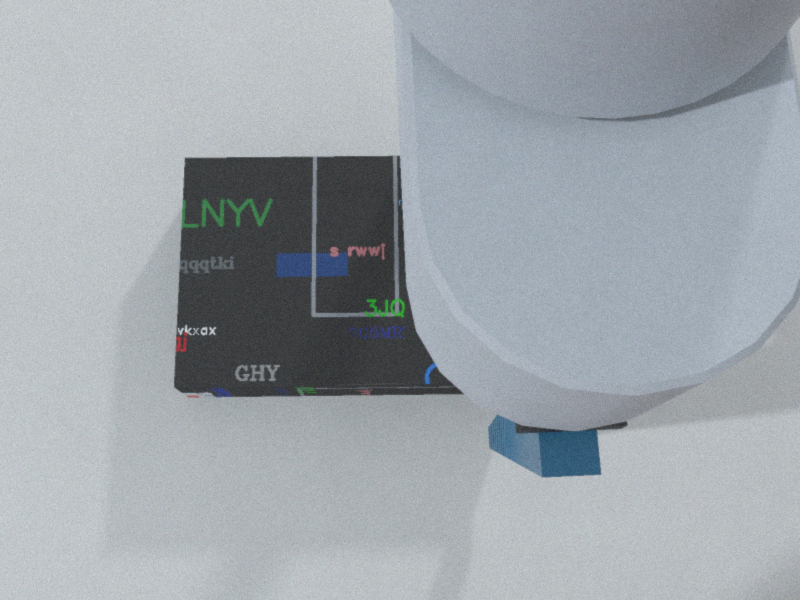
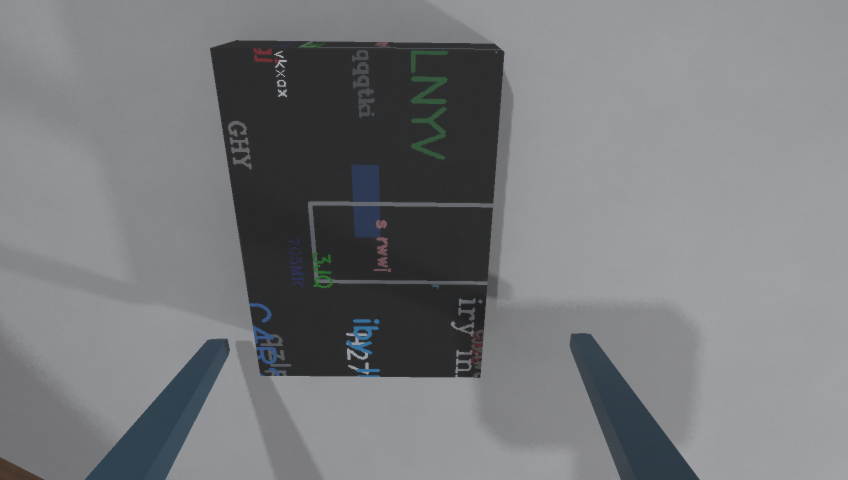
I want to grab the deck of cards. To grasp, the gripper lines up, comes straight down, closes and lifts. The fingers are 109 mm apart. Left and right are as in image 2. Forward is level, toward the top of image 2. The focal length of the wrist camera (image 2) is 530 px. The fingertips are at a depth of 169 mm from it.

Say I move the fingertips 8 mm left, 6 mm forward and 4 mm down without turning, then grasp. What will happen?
It's held firmly, and lifts cleanly.

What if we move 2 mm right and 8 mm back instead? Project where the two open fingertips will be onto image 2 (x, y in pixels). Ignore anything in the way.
(239, 364) and (573, 359)

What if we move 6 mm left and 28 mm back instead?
(224, 411) and (542, 407)
